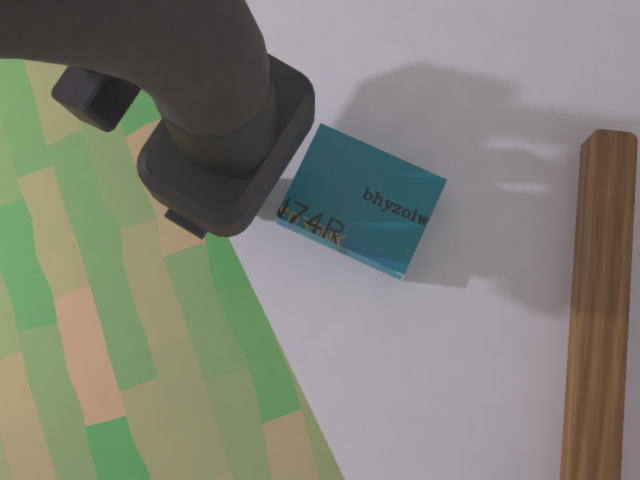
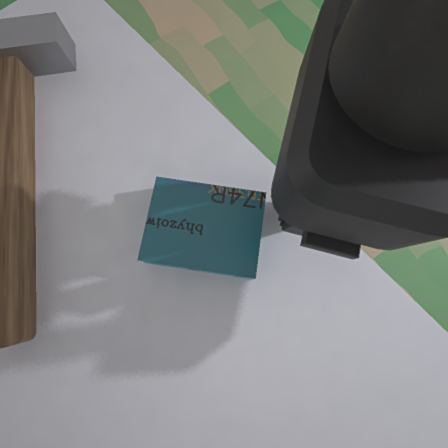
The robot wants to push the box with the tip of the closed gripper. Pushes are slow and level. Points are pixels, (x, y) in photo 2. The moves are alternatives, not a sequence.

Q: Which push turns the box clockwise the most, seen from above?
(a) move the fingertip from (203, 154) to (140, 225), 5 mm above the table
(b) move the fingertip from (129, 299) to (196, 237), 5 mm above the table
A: (b)
